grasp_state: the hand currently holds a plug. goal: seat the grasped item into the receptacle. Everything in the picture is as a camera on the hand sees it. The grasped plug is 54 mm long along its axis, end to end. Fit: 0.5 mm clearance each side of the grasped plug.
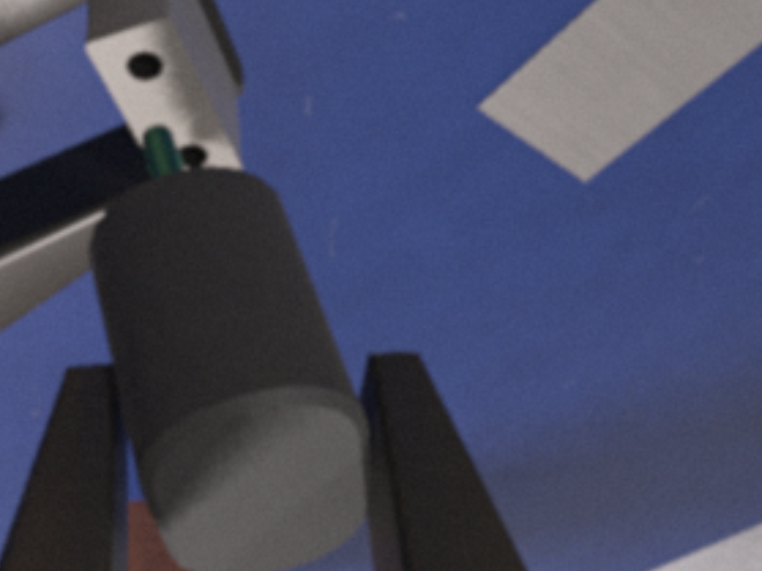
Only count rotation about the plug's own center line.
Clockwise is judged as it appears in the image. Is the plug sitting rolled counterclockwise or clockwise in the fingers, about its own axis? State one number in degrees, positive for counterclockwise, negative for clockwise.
9

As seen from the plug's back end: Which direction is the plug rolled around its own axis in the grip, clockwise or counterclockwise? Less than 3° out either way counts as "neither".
counterclockwise

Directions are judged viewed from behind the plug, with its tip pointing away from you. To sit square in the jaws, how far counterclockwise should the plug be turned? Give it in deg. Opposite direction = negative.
-9
